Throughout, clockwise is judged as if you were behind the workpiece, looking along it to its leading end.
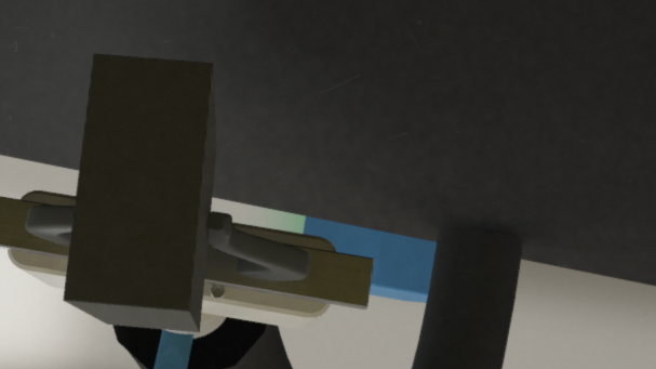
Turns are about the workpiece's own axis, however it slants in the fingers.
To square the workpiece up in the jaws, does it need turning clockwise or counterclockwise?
counterclockwise
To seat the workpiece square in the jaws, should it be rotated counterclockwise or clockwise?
counterclockwise
